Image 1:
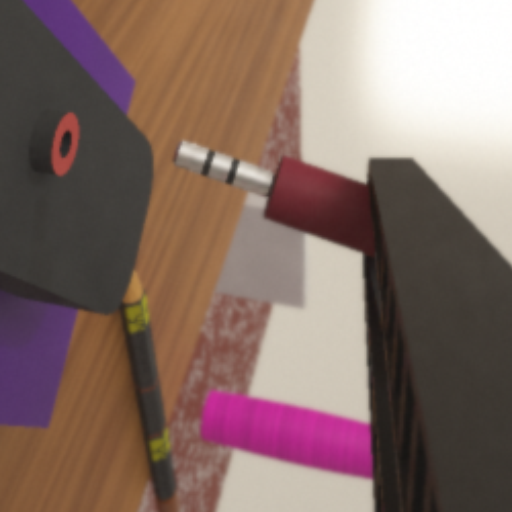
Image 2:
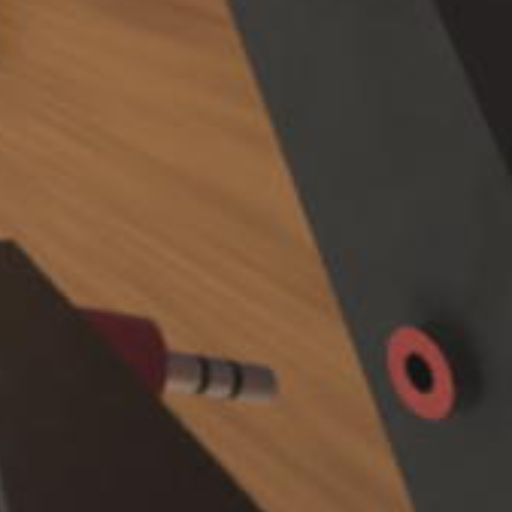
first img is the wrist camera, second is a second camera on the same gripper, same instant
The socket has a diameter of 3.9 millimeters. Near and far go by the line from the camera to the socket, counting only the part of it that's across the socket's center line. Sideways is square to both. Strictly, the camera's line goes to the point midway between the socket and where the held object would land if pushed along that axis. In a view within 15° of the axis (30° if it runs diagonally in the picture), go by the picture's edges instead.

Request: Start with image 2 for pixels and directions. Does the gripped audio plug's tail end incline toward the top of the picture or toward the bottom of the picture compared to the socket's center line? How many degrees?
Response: 16° up
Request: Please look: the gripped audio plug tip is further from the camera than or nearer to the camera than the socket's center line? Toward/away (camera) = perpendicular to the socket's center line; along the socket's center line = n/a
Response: Further
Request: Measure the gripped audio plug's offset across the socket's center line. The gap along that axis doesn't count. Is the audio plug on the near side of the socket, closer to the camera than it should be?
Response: No
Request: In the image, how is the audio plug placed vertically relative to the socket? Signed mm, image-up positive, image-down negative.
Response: +1.5 mm
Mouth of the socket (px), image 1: [65, 144]
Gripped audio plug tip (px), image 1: [175, 151]
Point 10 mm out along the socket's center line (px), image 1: [133, 154]
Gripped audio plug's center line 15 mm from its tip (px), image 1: [280, 188]
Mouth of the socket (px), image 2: [419, 372]
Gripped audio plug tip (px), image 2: [269, 385]
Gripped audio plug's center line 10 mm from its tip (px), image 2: [178, 371]
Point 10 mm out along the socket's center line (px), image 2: [331, 390]
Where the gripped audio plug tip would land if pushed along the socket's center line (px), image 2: [402, 358]
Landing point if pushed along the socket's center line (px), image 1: [72, 135]
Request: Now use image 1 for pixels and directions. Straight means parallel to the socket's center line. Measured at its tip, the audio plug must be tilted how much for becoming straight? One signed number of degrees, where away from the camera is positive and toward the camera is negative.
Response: +14°
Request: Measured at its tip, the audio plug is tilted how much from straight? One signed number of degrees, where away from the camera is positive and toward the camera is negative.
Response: -14°
